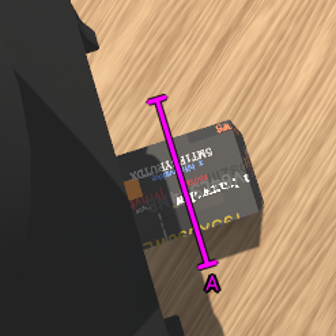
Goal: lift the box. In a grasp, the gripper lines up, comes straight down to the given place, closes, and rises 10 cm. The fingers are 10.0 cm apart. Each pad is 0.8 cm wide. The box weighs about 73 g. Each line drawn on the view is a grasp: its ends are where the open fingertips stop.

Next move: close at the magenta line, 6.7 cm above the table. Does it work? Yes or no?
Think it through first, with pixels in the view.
Open fingertips: (157, 99) and (207, 264)
Way in: clear.
The fingers overlap it by 0.8 cm from their tips.
Width at the pads: 5.4 cm
Once gripped, the pads press on it head-on.
Weight: about 73 g
Center of mass: (197, 184), 0.2 cm horizontally from the middle of where it's gripped
The pads can hold that.
Answer: Yes
